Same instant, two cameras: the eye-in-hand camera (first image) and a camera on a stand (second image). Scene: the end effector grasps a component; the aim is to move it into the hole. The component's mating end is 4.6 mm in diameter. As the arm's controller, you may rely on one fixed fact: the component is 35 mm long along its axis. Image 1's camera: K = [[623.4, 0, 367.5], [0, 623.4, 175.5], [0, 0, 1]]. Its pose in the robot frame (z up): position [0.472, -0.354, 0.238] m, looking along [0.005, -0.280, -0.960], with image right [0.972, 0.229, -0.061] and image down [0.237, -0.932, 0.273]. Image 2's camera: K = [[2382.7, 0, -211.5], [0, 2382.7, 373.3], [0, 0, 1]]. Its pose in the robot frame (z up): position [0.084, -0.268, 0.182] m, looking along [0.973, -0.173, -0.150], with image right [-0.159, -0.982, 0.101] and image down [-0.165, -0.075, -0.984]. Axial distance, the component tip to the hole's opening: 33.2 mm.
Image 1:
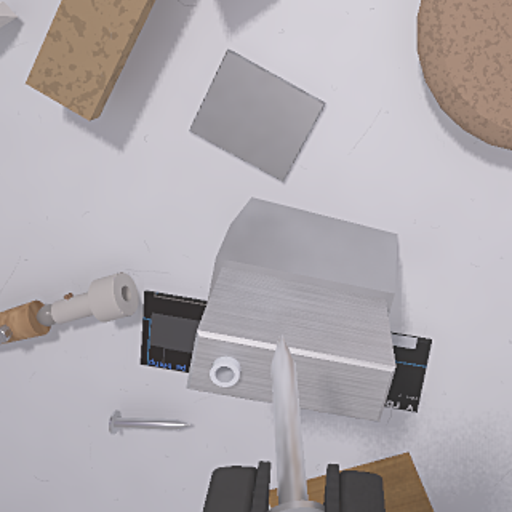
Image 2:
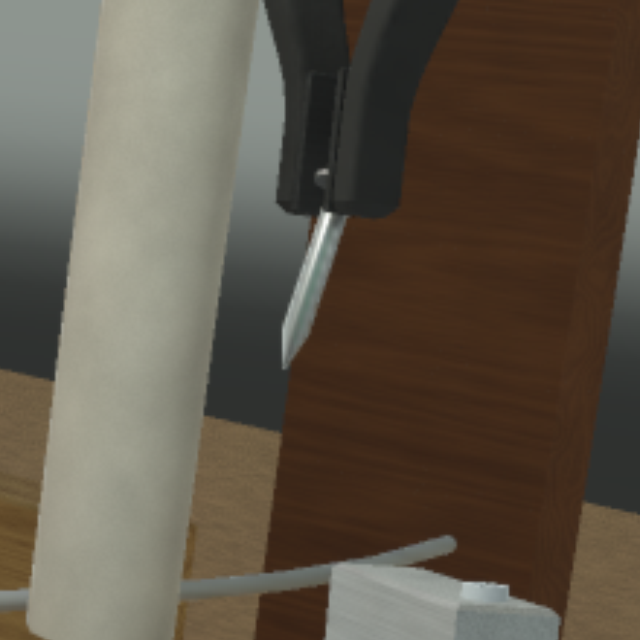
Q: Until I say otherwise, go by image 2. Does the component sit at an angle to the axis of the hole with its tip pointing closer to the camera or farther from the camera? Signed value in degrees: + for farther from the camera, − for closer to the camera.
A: -18
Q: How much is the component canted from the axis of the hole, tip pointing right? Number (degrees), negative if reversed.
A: -11
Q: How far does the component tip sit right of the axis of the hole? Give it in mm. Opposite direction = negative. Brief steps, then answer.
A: Tip at (283, 368), hole at (486, 584)
Gap along the axis ≈ 33.2 mm
Pushed straight in, it lands at (265, 563)
Its miss has a component of 221.5 px left
Scale that way ≈ 6.11 px/mm
Offset = 221.5 / 6.11 = 36.3 mm
Final answer: -36.3
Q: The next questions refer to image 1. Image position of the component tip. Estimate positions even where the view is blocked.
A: (281, 335)
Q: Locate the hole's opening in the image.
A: (224, 374)
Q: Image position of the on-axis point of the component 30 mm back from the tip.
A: (292, 489)
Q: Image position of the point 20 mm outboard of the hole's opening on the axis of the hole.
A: (209, 427)
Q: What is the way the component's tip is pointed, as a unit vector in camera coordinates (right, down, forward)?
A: [-0.17, -0.60, 0.78]
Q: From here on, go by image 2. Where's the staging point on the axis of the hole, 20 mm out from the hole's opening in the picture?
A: (497, 466)
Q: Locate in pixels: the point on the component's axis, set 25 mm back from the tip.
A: (327, 235)
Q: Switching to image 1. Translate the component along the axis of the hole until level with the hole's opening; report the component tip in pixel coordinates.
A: (292, 262)
